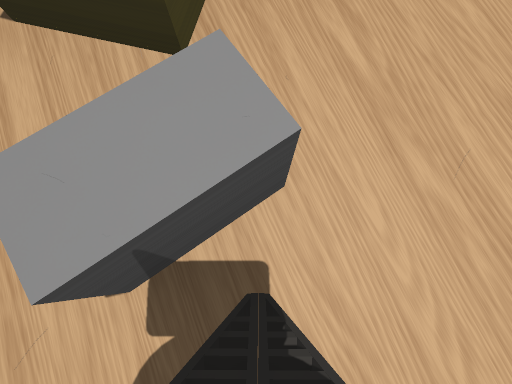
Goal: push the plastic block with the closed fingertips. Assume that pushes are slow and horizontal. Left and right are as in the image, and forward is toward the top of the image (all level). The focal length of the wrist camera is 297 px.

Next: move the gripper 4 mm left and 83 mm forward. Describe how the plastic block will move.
It slides, and turns counterclockwise by about 35° (seen from above).

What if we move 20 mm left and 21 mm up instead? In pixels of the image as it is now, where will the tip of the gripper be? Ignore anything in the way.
[204, 308]

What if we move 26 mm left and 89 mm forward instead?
[207, 121]

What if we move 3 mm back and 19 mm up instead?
[258, 314]
